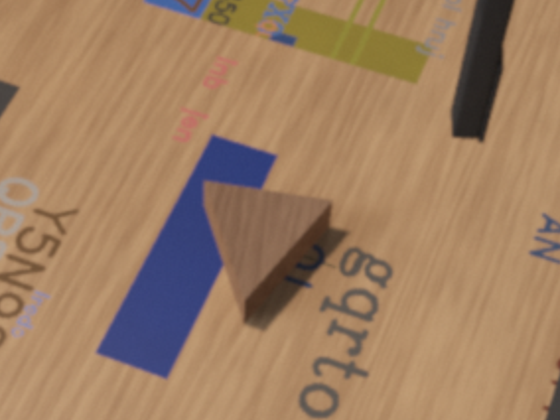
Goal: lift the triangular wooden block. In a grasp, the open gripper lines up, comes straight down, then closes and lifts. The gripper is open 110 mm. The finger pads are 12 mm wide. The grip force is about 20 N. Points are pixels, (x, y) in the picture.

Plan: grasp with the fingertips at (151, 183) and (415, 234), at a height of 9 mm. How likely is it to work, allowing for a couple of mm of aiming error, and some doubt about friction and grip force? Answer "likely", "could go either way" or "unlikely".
likely
